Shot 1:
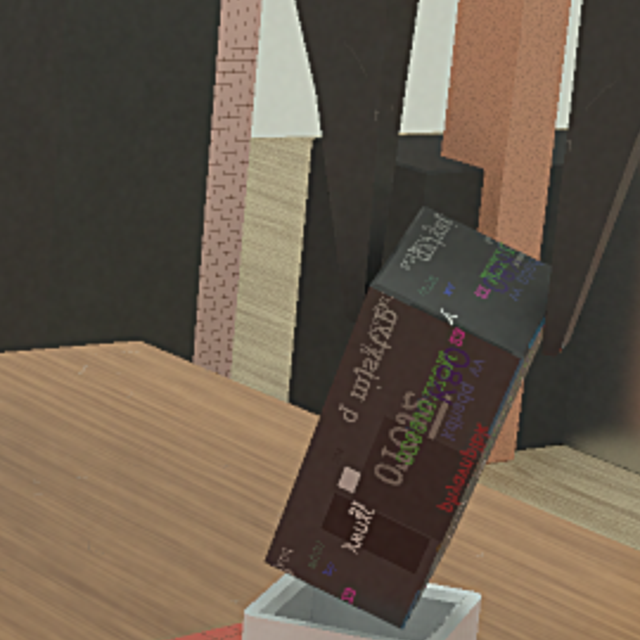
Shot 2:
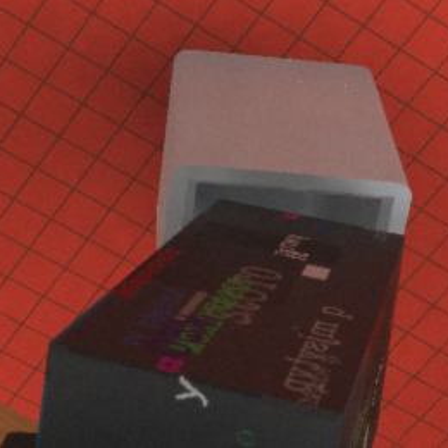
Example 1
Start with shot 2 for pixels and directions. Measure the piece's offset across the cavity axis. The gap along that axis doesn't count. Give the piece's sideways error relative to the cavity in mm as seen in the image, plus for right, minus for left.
+3.1 mm

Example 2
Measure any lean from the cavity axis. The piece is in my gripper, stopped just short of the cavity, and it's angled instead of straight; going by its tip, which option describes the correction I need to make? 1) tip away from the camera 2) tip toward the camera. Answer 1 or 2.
2

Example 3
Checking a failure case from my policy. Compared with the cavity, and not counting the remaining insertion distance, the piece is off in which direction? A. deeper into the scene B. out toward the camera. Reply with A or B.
B

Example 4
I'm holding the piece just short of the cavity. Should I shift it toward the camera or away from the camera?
I should shift it away from the camera.

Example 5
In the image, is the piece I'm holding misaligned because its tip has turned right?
Yes

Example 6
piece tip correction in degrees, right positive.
-13

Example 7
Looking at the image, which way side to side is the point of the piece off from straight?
Right
